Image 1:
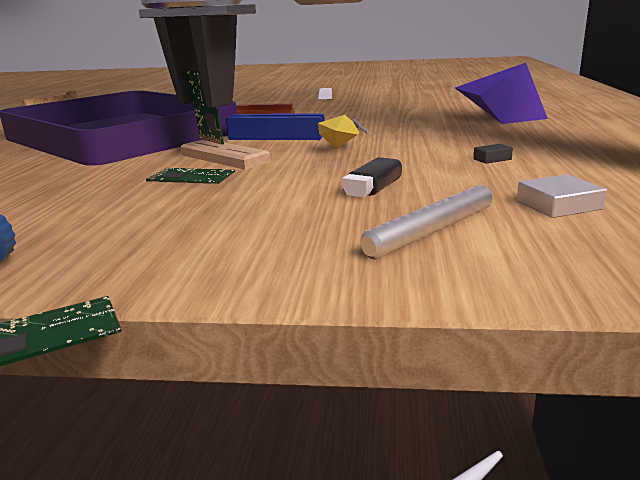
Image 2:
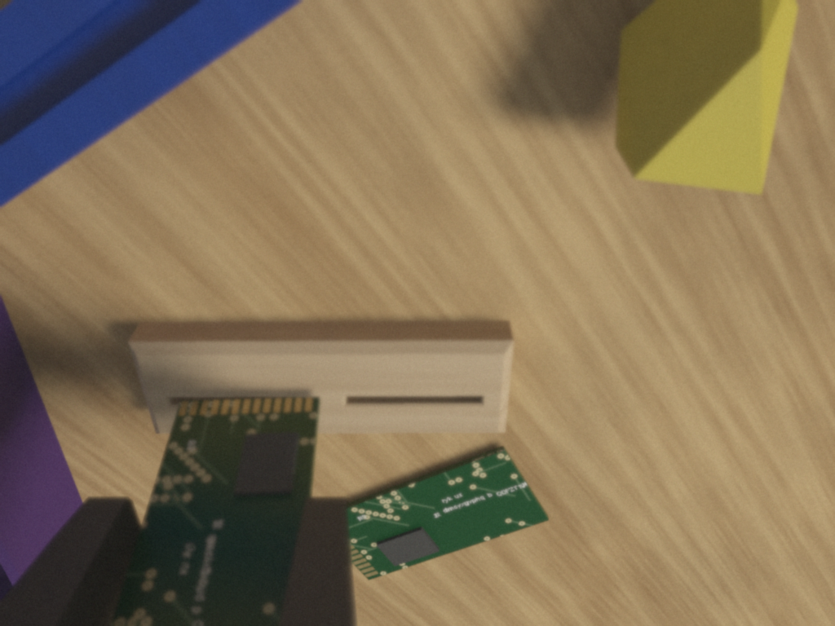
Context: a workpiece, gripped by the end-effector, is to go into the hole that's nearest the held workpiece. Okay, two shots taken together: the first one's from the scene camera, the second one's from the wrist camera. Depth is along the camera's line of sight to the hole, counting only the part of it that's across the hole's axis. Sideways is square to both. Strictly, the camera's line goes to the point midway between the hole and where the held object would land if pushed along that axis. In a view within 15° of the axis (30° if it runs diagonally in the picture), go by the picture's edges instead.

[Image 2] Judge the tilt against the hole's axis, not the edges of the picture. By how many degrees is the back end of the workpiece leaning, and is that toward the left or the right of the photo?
5°, toward the right.

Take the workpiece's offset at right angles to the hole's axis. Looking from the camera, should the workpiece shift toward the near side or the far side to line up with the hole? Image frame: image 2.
Far side

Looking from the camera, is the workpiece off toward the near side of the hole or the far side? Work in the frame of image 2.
Near side

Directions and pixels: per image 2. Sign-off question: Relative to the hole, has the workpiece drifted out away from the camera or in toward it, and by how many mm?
In toward the camera, 3.5 mm

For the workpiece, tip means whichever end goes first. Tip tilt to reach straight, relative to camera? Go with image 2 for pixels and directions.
5° away from the camera.

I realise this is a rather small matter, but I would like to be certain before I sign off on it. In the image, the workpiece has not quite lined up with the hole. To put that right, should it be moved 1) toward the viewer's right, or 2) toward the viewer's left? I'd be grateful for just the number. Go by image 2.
2

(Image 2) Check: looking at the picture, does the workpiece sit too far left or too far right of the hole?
Too far right

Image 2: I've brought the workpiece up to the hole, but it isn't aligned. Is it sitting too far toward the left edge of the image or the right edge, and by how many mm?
The right edge, 2.5 mm
